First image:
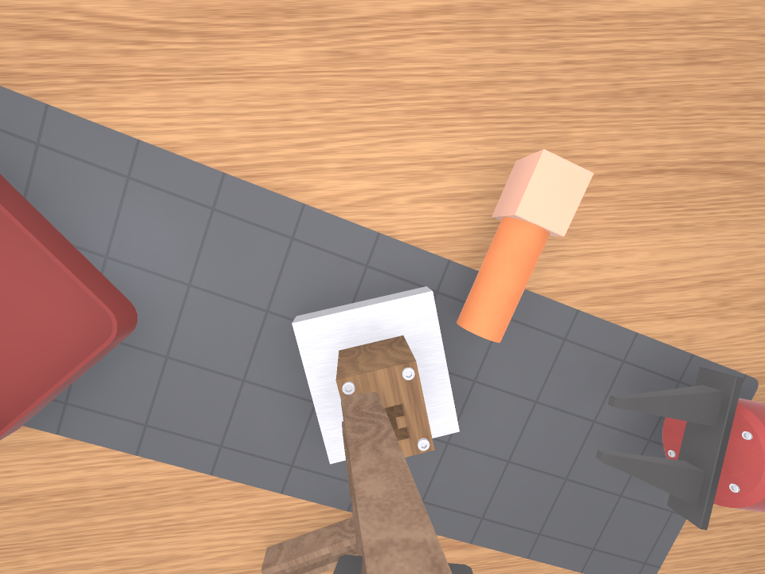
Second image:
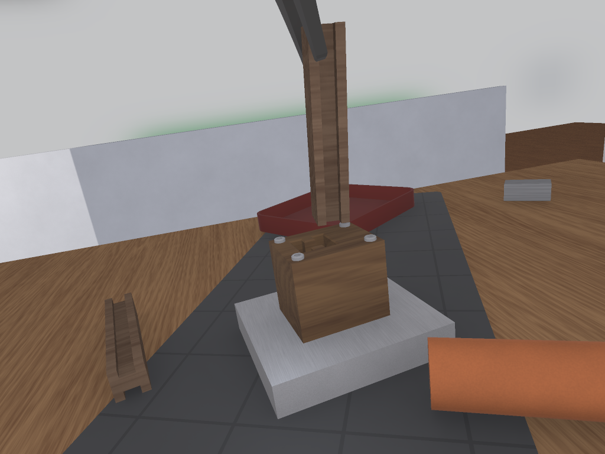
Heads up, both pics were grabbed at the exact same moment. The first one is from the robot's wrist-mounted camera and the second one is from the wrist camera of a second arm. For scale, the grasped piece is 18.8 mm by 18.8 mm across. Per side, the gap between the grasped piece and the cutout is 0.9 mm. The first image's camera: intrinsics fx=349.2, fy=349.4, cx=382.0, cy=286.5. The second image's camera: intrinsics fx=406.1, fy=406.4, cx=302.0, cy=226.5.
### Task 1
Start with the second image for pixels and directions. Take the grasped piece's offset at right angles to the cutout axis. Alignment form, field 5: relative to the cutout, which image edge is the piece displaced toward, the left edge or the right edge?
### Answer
Right edge
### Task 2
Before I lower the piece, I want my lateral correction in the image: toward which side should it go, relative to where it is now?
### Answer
The left.
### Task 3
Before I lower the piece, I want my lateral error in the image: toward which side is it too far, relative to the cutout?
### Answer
The right.
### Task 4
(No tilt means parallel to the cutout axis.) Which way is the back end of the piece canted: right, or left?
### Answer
It's canted right.
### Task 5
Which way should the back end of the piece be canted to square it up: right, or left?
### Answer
It should be canted left.
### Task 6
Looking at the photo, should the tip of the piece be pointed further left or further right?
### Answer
It should be pointed further right.
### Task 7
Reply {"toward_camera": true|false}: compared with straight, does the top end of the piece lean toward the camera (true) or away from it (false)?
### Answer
{"toward_camera": true}
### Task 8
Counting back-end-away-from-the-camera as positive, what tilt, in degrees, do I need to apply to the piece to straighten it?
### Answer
5 degrees
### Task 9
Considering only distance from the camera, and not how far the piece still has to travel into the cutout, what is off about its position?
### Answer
It is too far from the camera
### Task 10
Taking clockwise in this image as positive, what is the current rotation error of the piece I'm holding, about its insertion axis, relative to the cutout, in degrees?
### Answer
+11°
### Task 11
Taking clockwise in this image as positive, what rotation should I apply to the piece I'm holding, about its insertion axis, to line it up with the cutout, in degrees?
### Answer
-11°
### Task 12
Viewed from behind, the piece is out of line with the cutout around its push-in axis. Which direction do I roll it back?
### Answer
Counterclockwise
